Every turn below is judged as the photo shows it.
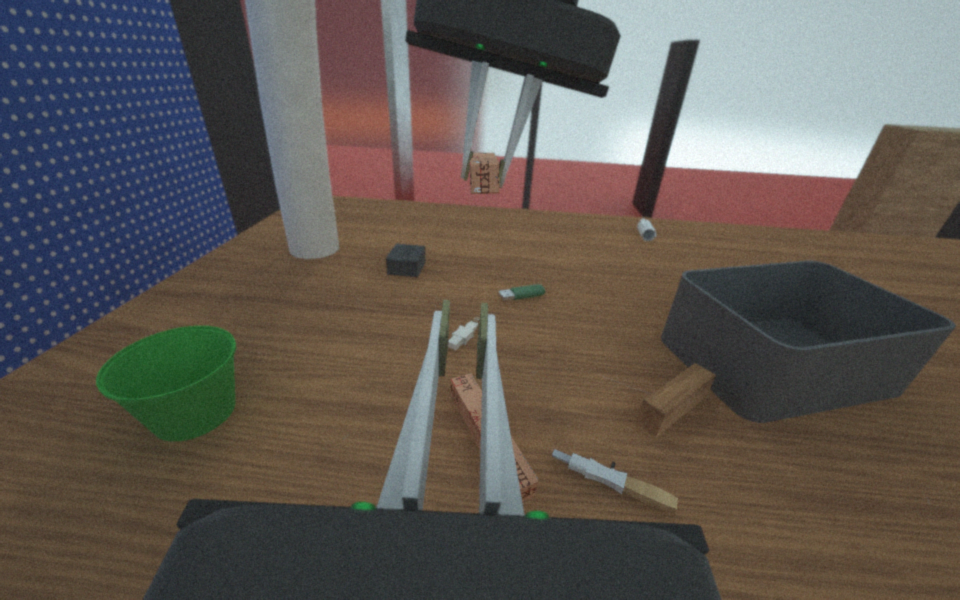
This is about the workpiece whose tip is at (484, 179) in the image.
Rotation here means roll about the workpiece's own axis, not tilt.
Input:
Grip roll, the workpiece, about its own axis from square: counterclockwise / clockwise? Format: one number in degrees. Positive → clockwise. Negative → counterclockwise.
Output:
-15.1
